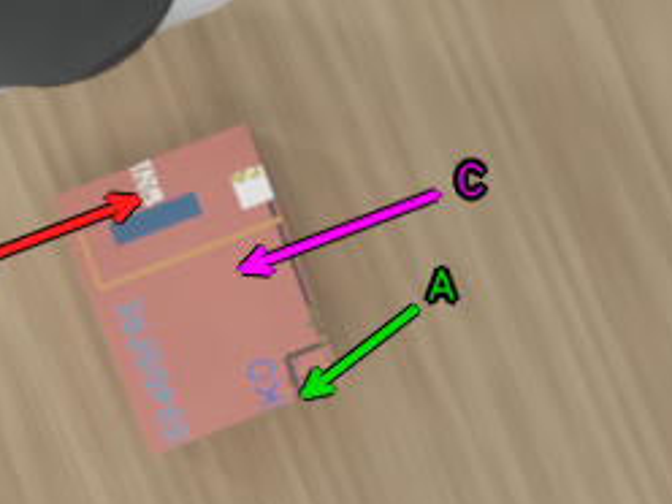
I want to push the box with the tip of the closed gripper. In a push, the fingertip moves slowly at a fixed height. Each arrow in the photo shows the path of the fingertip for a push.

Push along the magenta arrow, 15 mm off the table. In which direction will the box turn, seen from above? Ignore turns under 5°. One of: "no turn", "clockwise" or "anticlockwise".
no turn
